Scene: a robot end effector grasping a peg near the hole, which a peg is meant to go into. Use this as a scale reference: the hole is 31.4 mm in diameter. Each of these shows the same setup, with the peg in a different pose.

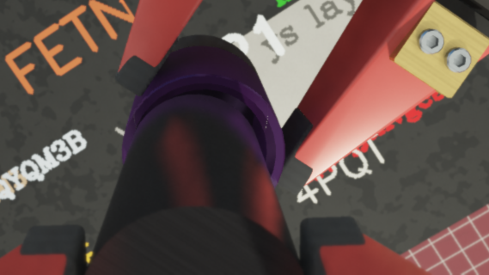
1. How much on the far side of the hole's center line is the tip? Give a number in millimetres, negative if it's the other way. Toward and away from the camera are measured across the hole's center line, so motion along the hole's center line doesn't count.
-0.6
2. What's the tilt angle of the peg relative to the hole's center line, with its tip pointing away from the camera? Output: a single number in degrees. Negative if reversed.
+4
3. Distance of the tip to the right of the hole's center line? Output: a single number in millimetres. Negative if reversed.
-2.2
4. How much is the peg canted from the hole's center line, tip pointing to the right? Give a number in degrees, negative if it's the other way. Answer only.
0
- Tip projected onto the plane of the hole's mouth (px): [194, 151]

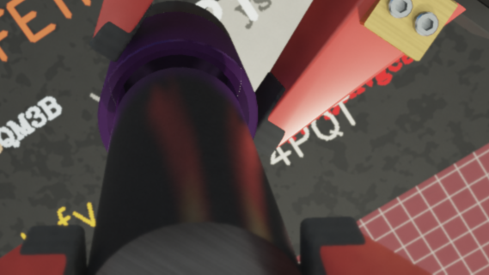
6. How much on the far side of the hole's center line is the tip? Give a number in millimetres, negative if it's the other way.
-0.1
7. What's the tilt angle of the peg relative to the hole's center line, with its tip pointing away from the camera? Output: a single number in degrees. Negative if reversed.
0
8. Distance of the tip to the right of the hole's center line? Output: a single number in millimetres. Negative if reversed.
0.0
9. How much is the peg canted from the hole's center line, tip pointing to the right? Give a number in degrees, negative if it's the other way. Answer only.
0
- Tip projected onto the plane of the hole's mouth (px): [178, 117]
